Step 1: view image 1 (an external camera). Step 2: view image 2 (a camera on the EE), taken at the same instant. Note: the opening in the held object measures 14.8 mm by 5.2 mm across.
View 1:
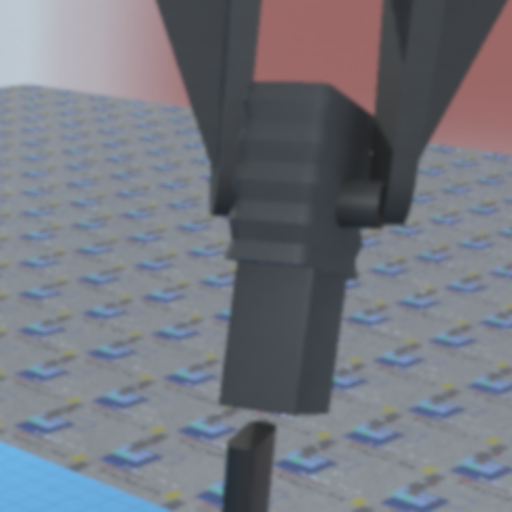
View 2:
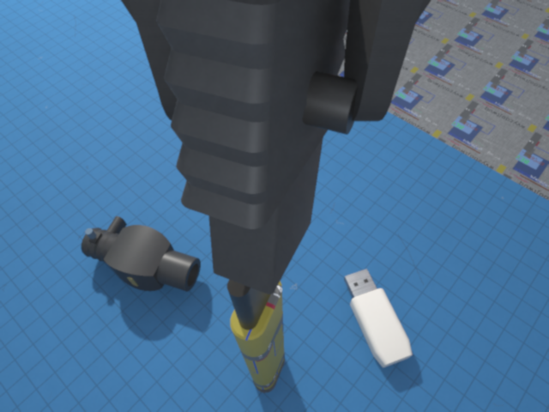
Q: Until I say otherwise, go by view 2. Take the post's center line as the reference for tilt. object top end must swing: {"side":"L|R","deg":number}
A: {"side":"L","deg":7}
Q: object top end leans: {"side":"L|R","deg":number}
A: {"side":"R","deg":7}
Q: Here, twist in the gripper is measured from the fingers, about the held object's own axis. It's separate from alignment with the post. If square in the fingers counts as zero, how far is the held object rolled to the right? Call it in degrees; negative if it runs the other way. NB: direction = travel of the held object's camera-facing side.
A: -23
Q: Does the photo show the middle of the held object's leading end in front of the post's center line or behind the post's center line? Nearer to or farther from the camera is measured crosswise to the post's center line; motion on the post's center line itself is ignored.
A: Behind
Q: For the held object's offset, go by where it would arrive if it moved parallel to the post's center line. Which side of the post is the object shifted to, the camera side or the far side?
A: The far side, 2.2 mm.
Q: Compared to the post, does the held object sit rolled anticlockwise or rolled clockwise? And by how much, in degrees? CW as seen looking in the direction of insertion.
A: 0°
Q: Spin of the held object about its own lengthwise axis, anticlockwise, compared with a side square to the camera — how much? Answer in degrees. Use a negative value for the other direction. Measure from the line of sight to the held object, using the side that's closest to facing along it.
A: -22
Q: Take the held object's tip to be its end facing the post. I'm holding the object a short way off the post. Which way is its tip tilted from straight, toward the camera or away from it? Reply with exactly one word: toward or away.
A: toward
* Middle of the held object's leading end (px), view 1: (274, 409)
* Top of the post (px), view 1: (252, 434)
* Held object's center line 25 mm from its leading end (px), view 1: (294, 258)
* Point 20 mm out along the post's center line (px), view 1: (262, 318)
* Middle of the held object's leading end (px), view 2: (265, 245)
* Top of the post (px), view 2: (248, 265)
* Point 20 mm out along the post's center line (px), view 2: (239, 217)
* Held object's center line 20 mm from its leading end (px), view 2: (268, 167)
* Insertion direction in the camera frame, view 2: [0.03, 0.53, 0.85]
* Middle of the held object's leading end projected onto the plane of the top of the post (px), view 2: (266, 253)
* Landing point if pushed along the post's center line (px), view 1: (272, 429)
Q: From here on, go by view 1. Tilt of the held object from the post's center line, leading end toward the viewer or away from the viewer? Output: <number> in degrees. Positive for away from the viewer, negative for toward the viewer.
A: -17
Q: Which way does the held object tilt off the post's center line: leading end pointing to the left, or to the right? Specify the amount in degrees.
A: 2° left
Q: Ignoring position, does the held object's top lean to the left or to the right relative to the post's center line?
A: Right
